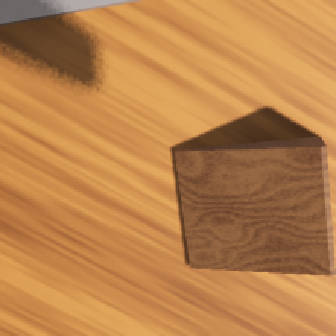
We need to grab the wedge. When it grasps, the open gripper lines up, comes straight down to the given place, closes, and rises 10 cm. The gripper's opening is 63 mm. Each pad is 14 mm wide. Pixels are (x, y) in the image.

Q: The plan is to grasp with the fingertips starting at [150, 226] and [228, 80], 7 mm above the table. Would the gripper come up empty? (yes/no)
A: yes
